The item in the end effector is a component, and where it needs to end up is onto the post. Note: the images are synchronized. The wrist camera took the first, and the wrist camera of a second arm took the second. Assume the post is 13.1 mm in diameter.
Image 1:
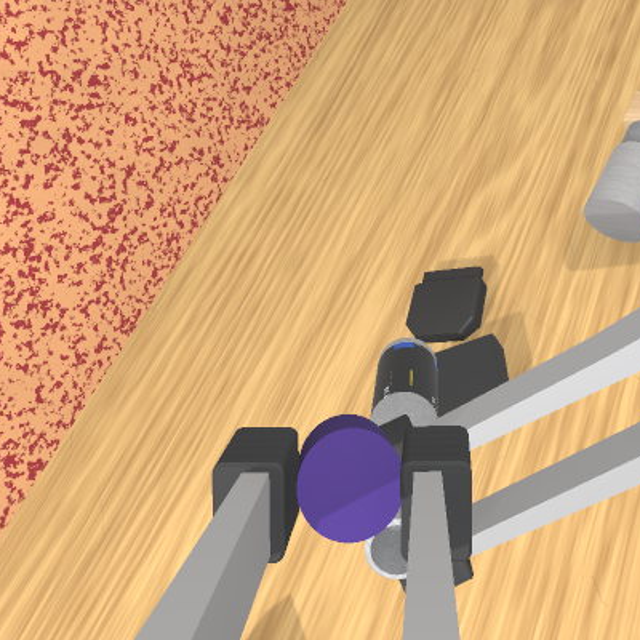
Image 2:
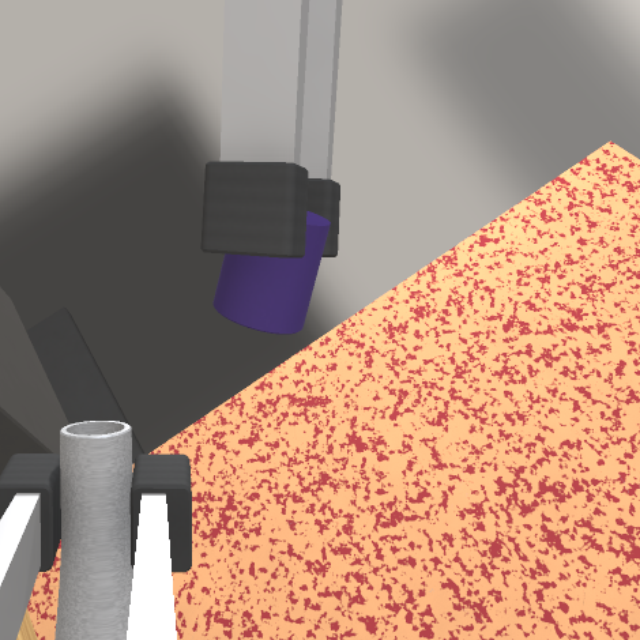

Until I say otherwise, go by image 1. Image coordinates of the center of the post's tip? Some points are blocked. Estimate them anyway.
(397, 550)

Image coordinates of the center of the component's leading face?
(346, 463)

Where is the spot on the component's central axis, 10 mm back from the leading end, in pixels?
(348, 473)

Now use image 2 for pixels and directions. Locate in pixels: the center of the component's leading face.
(257, 315)

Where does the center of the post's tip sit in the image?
(95, 428)

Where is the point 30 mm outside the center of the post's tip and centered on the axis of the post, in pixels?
(91, 263)

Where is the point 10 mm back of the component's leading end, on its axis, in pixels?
(270, 262)

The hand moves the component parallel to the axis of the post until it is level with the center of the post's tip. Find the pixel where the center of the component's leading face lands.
(262, 429)

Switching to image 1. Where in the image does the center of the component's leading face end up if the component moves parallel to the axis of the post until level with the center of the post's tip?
(355, 411)

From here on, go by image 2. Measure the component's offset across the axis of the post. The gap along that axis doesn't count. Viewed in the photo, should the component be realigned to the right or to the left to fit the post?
Left

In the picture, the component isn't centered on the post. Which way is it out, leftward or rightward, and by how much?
Rightward, 30.0 mm

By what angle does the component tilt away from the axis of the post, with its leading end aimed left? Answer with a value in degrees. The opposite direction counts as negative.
+15

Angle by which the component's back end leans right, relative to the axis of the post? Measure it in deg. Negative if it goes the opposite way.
+15

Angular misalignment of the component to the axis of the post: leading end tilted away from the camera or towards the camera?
Away

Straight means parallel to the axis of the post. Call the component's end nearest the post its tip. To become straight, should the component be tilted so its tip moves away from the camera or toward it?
It should be tilted so its tip moves toward the camera.

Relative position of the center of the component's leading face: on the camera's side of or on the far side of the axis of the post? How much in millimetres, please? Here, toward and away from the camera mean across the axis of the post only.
4.5 mm to the camera's side

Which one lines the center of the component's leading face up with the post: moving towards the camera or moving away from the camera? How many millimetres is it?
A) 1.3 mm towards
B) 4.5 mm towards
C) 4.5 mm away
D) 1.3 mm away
C

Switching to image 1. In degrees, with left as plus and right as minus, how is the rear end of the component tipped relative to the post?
-5°

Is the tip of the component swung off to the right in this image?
No.
